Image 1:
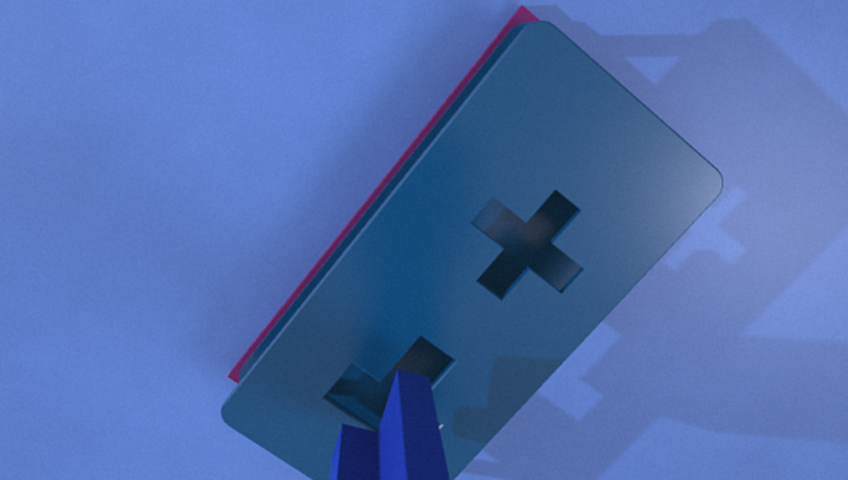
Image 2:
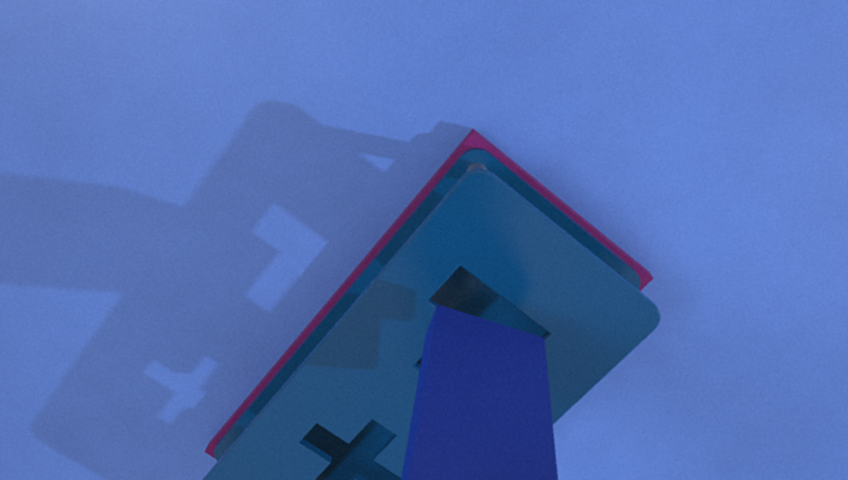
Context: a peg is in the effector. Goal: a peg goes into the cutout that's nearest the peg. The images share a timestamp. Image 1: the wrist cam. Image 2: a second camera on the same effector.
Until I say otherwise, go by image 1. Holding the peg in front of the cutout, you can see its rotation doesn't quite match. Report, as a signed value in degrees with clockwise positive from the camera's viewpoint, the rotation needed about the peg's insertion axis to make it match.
+21 degrees
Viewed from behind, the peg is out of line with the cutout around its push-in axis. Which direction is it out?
Counterclockwise
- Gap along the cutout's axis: 11.3 mm
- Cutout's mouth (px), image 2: (467, 340)
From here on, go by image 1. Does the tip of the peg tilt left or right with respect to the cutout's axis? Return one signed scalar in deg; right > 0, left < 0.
-3
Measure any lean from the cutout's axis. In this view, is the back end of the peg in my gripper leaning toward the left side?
No
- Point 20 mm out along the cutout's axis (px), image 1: (401, 435)
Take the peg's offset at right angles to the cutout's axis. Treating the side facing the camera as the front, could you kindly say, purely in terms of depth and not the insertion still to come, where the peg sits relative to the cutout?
Behind it
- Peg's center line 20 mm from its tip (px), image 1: (401, 465)
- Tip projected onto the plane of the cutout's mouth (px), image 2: (471, 335)
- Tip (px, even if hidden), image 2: (473, 361)
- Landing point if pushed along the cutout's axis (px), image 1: (399, 393)
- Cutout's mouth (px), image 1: (403, 389)
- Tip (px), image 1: (398, 419)
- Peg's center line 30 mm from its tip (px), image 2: (466, 461)
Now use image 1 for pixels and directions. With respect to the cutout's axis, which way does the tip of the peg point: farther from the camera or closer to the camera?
Farther
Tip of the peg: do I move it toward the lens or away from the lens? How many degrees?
Toward the lens, 5°
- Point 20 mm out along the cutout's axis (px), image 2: (469, 388)
